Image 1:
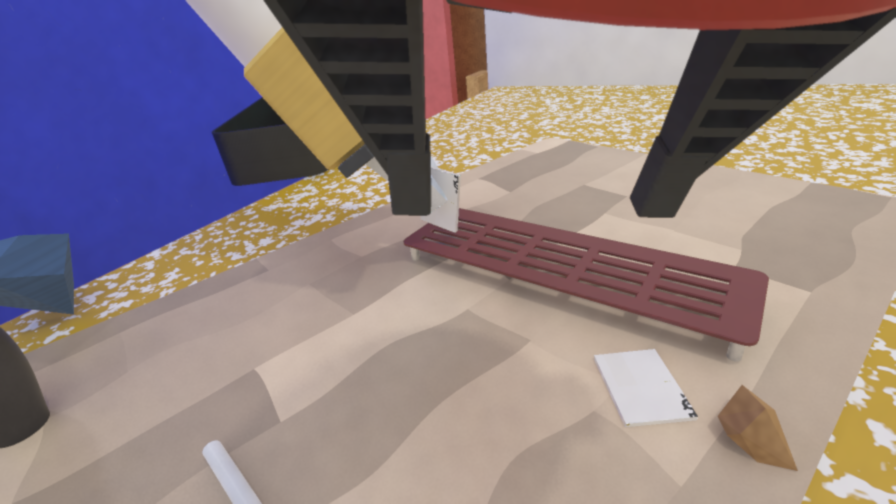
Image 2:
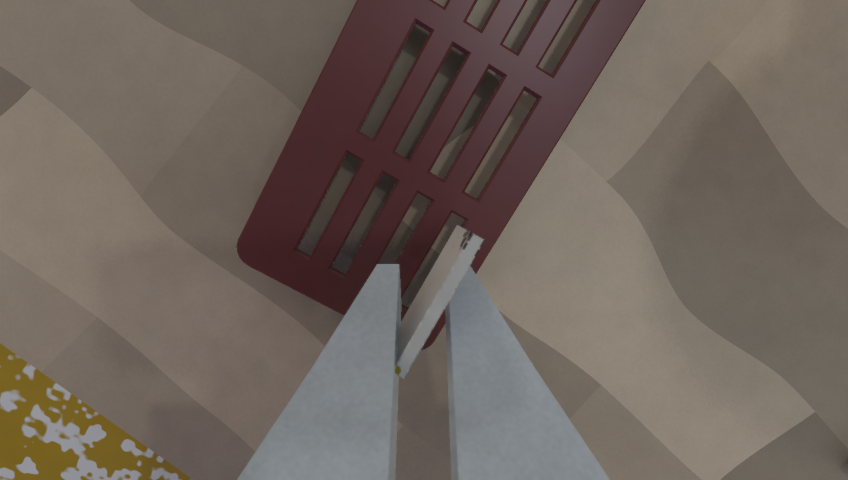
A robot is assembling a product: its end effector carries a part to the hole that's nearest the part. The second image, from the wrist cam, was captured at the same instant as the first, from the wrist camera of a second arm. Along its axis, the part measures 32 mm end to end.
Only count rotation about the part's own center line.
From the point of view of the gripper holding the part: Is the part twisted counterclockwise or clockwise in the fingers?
Clockwise
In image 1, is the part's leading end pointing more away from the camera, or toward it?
Away
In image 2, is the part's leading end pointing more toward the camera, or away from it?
Away
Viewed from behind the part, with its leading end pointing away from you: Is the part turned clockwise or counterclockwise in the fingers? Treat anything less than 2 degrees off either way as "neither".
Clockwise
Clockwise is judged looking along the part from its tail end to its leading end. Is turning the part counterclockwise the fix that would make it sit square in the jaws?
Yes
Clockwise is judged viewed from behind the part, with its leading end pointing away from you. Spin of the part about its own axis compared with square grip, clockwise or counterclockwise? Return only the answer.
Clockwise
